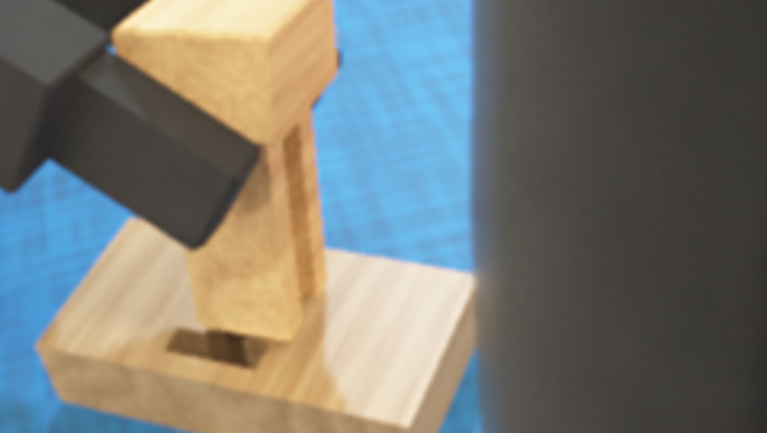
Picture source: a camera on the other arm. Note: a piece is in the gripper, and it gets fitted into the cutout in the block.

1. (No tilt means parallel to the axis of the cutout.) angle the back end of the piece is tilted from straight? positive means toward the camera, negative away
-6°
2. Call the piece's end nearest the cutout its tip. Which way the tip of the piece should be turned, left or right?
It should be turned to the right.
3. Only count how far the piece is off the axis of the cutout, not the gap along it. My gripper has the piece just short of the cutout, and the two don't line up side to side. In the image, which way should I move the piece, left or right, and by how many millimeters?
Left, 9 mm
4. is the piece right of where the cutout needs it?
yes
